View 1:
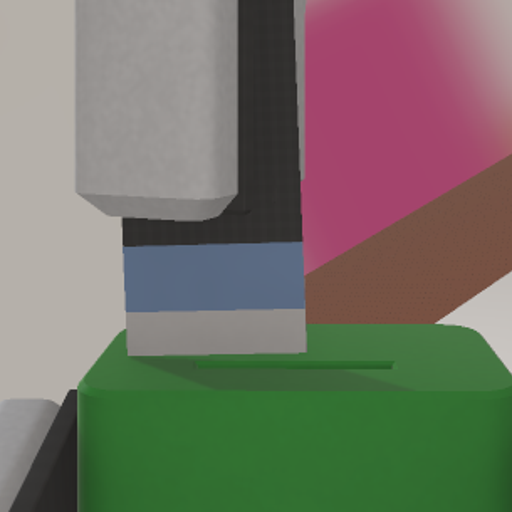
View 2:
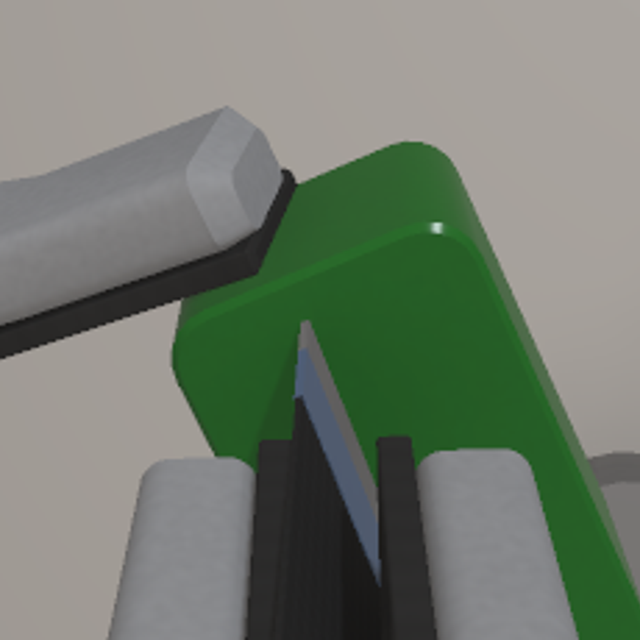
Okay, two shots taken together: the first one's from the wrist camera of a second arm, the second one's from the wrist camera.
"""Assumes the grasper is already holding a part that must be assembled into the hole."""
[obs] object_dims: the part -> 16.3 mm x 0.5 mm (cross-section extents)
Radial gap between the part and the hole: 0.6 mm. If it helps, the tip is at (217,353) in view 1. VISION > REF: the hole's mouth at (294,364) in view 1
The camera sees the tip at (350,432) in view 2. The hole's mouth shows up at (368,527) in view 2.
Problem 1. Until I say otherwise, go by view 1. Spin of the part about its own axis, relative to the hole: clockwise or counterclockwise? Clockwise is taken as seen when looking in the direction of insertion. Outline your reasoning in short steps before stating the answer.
Across its tip, its midline runs from (130,355) to (305,351)
Matched to the hole, that would run from (128,356) to (305,350)
So it's rolled about 3° clockwise
Final answer: Clockwise

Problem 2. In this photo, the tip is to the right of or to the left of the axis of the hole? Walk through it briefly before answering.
Tip at (217,353), hole at (294,364)
Gap along the axis ≈ 0.5 mm
Pushed straight in, it lands at (217,358)
Its miss has a component of 77.5 px left
Scale that way ≈ 11.16 px/mm
Offset = 77.5 / 11.16 = 6.9 mm
Final answer: Left

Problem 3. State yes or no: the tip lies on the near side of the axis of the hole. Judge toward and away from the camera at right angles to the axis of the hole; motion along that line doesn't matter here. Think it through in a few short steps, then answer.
View 1: tip at (217,353), hole at (294,364)
View 2: tip at (350,432), hole at (368,527)
Let g be the gap along the axis, d the offset away from view 1's camera, and s the offset to the right in view 1
s ≈ -6.9 mm
In view 1 it looks 1.0 mm out along the axis: 0.95 g + 0.3 d + 0.01 s = 1.0
In view 2 it looks -0.8 mm across the axis (right is positive): 0.92 d + 0.4 s = -0.8
Solving: g = 0.5 mm, d = 2.1 mm
Final answer: No

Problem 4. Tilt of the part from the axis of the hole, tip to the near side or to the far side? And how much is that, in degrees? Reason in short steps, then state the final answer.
If it were straight, the part would be seen about 73° from end-on
It's seen about 73° from end-on
Its rear end leans 73 - 73 = 0°
Final answer: 0 deg

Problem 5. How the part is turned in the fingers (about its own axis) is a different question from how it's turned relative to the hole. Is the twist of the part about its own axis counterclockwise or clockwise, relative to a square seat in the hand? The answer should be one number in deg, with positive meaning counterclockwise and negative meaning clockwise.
19
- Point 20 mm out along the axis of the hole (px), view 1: (294,139)
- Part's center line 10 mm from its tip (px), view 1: (212,243)
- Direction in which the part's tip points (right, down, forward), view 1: [0.04, 1.00, 0.03]
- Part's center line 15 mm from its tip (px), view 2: (348,573)
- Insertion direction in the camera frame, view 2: [0.00, -0.21, 0.98]
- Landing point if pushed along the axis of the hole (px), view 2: (349,428)

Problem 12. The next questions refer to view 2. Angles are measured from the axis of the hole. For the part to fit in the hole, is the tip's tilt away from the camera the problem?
Yes
